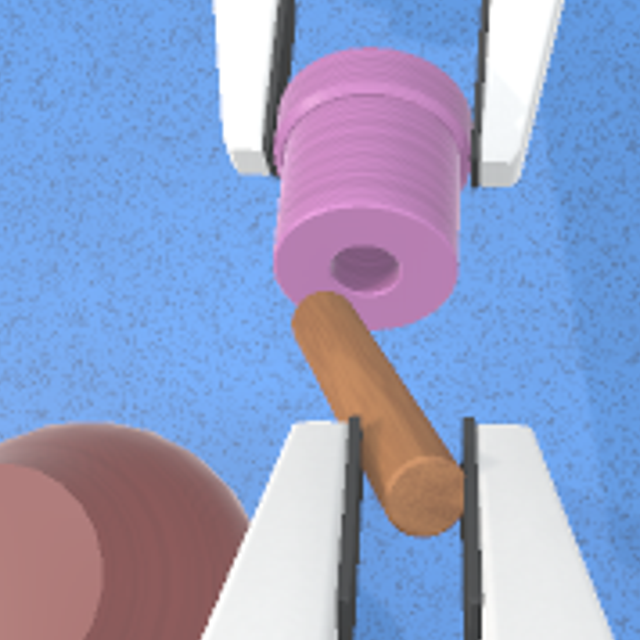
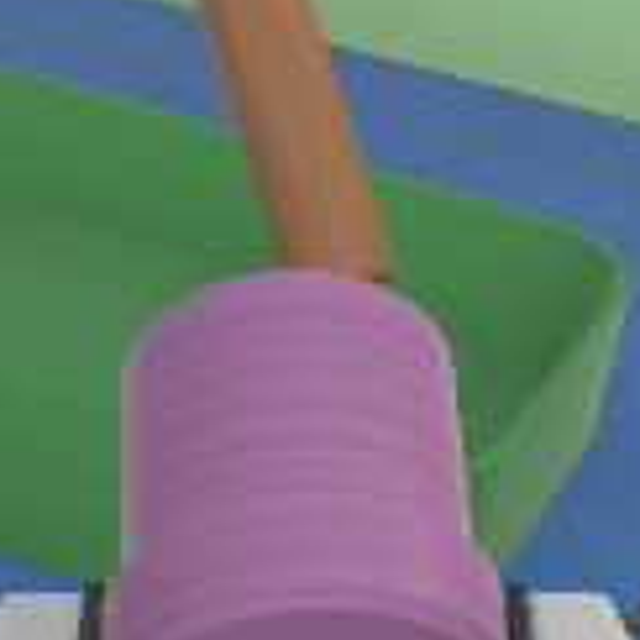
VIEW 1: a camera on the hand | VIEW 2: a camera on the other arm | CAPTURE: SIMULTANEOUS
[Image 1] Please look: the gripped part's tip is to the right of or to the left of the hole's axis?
left
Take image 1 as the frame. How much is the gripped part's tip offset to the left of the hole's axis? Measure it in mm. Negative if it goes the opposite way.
5
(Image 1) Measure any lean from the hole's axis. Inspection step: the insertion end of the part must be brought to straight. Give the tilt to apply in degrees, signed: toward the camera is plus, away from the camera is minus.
33°
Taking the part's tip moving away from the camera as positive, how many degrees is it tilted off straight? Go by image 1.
33°
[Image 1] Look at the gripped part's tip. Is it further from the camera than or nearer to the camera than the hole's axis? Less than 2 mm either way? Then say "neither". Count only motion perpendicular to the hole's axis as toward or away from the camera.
neither
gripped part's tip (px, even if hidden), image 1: [323, 321]
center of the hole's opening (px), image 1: [365, 271]
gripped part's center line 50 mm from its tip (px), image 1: [414, 476]
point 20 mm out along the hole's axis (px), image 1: [356, 396]
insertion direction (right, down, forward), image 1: [0.03, -0.81, 0.58]
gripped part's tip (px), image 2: [346, 293]
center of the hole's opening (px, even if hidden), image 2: [287, 378]
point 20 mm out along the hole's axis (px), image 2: [274, 175]
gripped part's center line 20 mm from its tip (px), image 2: [264, 34]
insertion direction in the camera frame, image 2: [0.05, 0.83, -0.55]
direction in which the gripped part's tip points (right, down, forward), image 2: [0.30, 0.95, -0.02]
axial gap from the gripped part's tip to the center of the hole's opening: 8 mm
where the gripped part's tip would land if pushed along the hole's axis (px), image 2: [353, 378]
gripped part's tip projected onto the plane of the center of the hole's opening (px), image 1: [327, 272]
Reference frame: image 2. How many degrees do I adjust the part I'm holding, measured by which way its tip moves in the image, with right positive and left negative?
-13°
